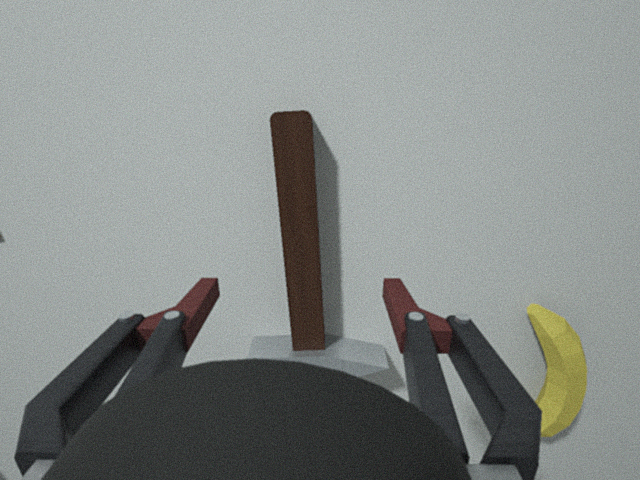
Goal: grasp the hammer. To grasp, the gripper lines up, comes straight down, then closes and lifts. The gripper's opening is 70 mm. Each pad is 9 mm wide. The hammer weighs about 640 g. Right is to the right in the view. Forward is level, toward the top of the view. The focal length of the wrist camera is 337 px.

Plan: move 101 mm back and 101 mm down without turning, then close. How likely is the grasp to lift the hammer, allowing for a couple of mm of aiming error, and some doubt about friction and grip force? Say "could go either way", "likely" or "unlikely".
likely

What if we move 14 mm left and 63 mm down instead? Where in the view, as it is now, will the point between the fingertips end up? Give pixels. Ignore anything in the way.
(284, 236)

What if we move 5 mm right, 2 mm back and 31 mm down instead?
(314, 261)

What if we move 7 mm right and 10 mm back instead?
(317, 306)

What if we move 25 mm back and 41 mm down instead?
(306, 291)
